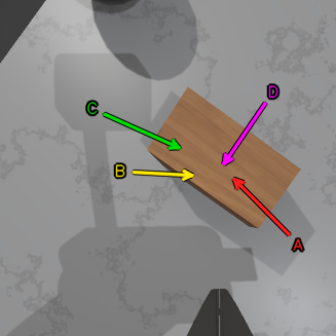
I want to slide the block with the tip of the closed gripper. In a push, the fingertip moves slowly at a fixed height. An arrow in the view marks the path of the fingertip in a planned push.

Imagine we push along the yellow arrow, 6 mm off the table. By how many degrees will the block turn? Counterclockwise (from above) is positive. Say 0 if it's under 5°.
-11
